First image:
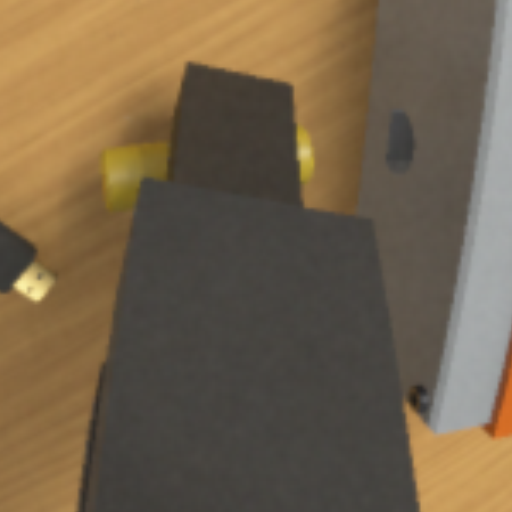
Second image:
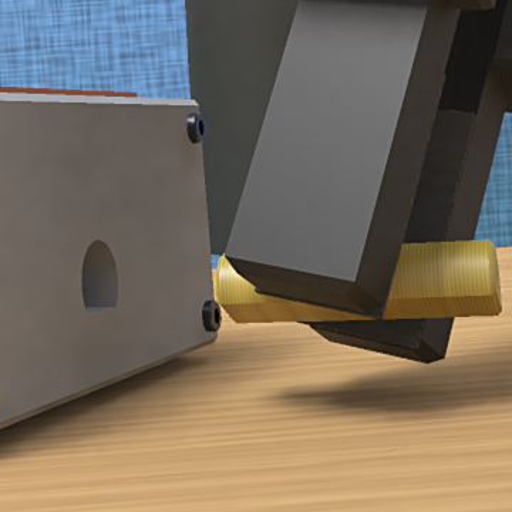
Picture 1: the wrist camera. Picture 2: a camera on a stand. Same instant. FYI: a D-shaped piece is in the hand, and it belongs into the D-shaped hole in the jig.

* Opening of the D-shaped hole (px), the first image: [397, 142]
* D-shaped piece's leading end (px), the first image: [303, 153]
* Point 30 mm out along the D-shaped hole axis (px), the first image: [254, 146]
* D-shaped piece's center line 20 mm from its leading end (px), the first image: [203, 167]
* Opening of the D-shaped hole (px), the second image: [100, 283]
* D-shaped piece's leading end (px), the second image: [224, 292]
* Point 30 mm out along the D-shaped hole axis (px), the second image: [288, 278]
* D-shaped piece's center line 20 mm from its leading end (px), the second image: [360, 287]
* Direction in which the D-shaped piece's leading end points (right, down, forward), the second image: [-0.92, 0.10, 0.37]
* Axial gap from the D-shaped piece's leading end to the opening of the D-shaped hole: 19 mm
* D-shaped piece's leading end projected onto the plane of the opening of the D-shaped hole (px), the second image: [107, 295]
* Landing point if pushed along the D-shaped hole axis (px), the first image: [391, 150]
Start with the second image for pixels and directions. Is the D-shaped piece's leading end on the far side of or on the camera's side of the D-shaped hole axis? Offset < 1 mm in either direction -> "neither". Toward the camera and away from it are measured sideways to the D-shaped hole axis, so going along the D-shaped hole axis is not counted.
Far side
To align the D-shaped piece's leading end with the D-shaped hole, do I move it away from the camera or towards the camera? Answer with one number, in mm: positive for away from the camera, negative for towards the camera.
-3
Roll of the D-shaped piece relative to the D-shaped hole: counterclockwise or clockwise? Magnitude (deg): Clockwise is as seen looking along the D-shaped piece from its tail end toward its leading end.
23° clockwise
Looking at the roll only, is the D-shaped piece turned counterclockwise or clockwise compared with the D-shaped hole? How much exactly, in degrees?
23° clockwise
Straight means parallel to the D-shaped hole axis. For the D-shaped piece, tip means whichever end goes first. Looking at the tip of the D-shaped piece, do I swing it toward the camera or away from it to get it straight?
Away
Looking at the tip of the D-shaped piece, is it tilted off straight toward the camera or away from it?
Toward
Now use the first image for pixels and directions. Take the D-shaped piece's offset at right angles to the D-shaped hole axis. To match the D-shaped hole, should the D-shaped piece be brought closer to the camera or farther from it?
Closer
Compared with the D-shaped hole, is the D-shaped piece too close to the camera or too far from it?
Too far
